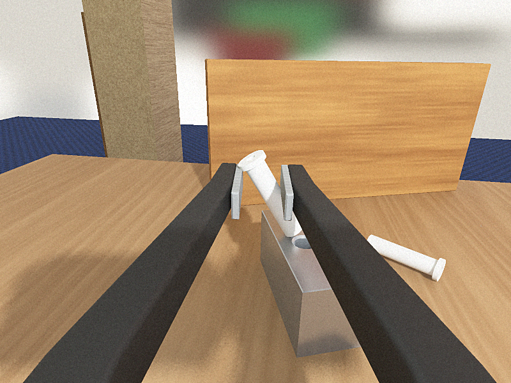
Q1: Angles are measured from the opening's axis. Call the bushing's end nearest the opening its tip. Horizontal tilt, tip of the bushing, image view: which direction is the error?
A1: Right
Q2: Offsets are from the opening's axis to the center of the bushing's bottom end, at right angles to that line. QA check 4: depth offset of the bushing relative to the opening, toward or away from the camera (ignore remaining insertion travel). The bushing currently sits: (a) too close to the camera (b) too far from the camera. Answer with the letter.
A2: b
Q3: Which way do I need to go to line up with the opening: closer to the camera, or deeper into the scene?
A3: Closer to the camera.
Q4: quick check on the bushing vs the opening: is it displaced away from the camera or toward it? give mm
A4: away from the camera, 4.4 mm
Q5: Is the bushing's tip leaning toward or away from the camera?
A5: It's leaning away from the camera.
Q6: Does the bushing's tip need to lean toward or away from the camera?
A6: It needs to lean toward the camera.
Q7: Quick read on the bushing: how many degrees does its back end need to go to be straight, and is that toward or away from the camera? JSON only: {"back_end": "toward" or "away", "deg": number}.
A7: {"back_end": "away", "deg": 7}
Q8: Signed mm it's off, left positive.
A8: 4.5 mm
